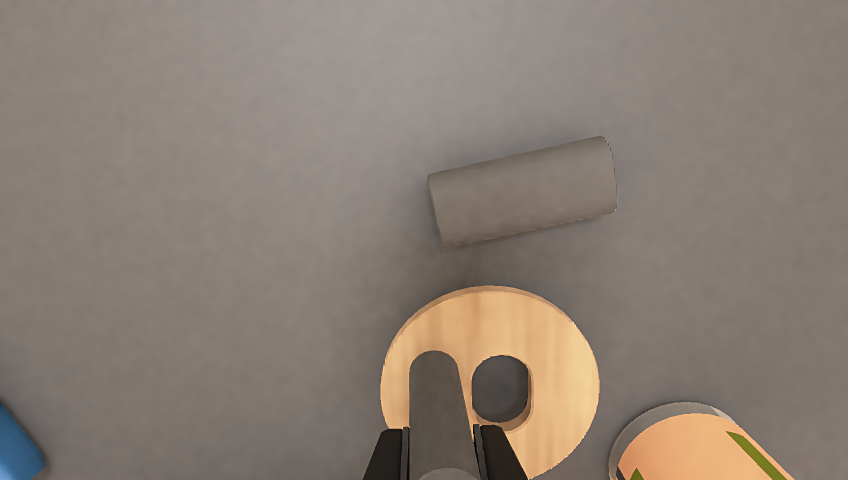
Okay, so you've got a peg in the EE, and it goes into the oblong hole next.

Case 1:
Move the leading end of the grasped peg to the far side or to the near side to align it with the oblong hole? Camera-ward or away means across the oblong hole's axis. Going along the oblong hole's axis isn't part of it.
far side
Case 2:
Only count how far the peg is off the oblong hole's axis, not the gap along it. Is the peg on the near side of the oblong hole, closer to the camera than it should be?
Yes
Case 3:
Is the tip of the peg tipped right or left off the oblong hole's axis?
left
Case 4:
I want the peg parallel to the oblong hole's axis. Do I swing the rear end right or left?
left
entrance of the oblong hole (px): (501, 395)
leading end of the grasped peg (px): (434, 384)
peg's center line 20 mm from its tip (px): (439, 430)
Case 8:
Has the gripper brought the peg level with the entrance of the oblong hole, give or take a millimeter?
yes
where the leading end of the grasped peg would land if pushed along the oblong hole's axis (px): (434, 384)
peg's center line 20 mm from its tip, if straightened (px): (436, 430)
